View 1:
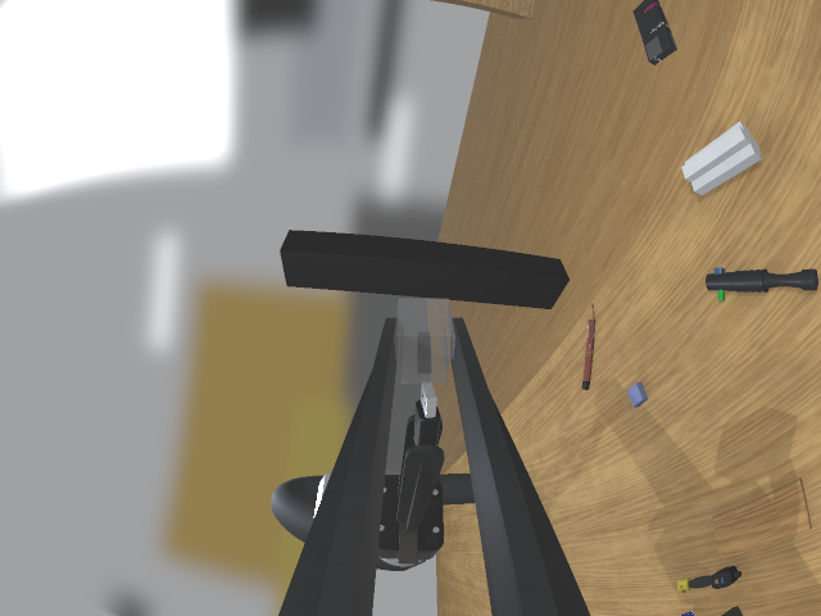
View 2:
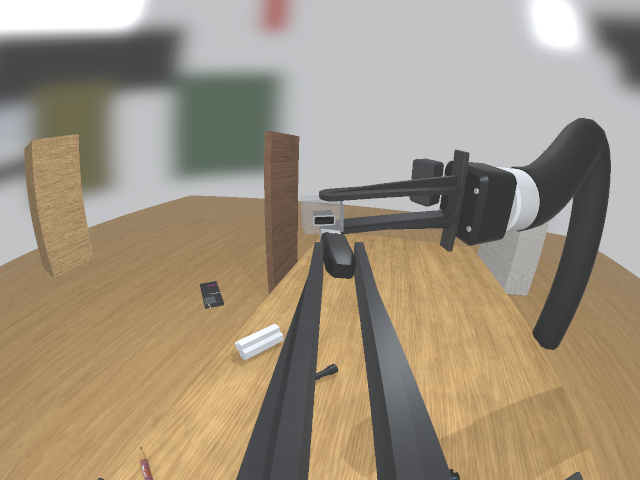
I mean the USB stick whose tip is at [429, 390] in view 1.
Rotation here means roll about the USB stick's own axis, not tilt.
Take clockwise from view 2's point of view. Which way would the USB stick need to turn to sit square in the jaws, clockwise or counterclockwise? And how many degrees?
11° counterclockwise
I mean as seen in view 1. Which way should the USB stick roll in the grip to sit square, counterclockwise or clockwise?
Clockwise
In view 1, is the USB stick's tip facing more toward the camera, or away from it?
Toward
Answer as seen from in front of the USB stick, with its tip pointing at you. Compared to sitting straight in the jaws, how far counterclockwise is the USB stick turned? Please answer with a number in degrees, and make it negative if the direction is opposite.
11
